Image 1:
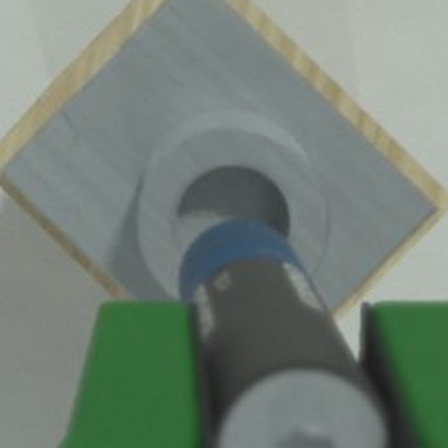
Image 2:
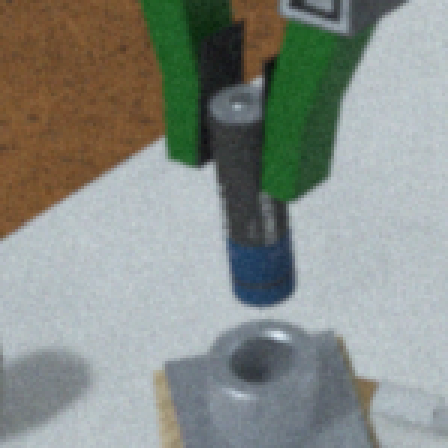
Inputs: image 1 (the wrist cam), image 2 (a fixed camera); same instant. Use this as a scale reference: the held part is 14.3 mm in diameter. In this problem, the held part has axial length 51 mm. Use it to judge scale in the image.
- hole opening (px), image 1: (233, 223)
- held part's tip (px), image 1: (239, 280)
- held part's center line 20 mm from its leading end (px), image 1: (259, 334)
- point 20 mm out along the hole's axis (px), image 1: (240, 262)
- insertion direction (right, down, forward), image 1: [0.04, -0.02, 1.00]
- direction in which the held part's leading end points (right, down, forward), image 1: [-0.01, -0.02, 1.00]
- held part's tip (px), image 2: (264, 286)
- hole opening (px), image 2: (263, 357)
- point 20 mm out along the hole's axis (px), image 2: (258, 291)
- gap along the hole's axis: 19.6 mm
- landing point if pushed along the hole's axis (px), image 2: (268, 350)
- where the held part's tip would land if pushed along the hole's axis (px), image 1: (233, 240)

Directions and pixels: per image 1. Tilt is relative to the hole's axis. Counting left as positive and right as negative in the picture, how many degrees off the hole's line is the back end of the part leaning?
-3°

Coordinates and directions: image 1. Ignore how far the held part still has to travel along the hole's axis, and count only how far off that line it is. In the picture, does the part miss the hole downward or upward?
It misses downward in the picture.

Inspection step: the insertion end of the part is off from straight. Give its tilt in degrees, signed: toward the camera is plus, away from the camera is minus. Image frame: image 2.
2°

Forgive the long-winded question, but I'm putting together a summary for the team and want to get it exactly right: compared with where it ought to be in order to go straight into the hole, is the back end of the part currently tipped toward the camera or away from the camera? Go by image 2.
Away
